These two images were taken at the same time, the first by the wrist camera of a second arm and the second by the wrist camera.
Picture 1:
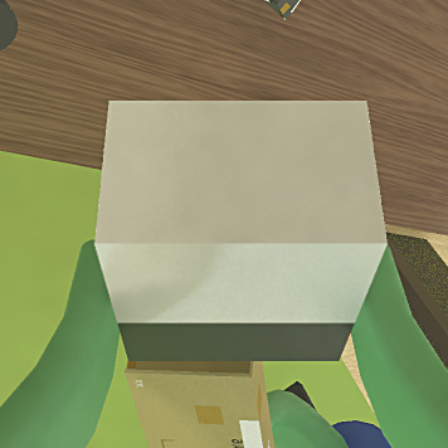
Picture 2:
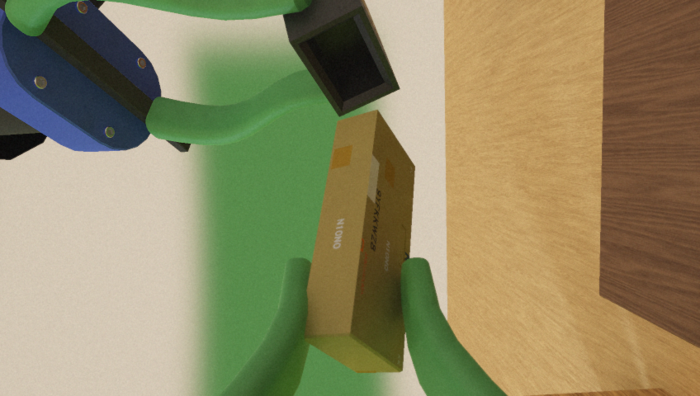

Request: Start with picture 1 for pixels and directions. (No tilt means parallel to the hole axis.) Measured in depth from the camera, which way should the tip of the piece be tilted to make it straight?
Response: Toward the camera
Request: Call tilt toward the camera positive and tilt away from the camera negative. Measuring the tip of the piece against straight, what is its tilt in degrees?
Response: -19°
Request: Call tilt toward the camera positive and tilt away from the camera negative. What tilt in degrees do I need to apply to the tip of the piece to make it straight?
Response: +19°
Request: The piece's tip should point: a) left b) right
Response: b
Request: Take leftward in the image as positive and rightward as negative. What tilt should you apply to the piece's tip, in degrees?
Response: -7°
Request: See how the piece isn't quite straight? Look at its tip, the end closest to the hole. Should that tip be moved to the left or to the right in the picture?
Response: Right
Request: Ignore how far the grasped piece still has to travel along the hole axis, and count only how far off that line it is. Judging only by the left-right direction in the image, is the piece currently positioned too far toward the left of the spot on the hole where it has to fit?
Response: Yes
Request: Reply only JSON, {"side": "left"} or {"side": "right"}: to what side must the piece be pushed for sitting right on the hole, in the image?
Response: {"side": "right"}
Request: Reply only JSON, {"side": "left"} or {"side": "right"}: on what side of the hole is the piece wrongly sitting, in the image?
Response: {"side": "left"}
